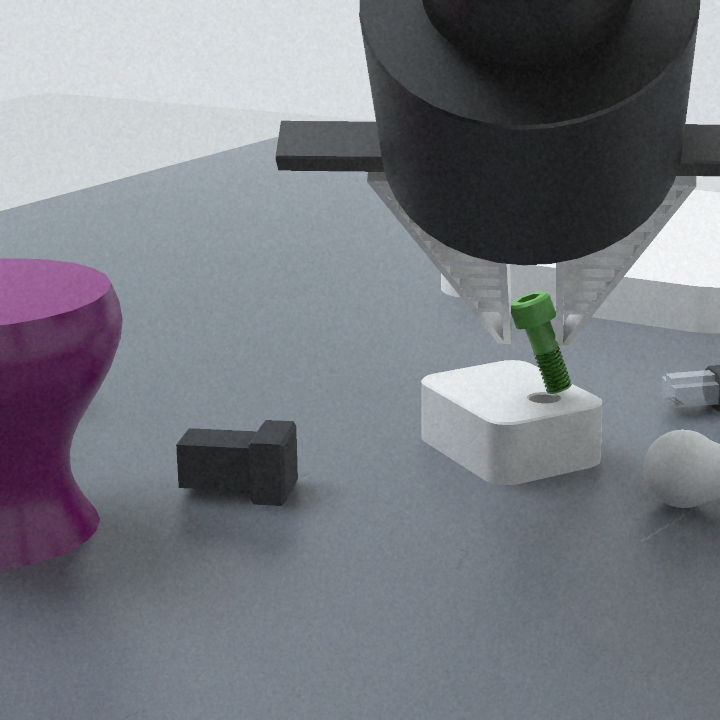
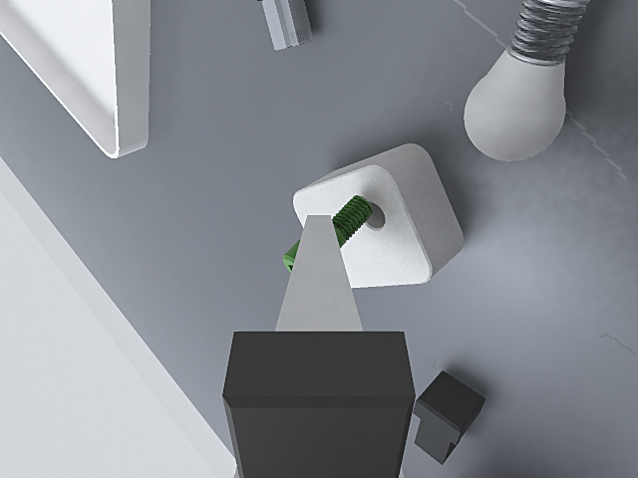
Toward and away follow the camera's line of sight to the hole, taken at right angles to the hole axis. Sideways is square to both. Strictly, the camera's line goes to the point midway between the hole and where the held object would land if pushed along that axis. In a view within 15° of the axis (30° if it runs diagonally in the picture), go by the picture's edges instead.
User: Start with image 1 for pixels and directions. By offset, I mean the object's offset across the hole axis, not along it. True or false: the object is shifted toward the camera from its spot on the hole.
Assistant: False
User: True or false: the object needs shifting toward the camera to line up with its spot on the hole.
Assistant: True
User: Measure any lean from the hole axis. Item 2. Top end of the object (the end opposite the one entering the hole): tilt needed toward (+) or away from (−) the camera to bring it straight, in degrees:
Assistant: 2°
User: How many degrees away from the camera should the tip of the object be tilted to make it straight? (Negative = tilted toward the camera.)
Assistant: 2°
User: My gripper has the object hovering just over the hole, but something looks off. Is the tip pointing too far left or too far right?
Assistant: Too far right.
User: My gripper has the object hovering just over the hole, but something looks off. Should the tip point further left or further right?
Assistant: Further left.
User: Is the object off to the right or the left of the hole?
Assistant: It's off to the right.
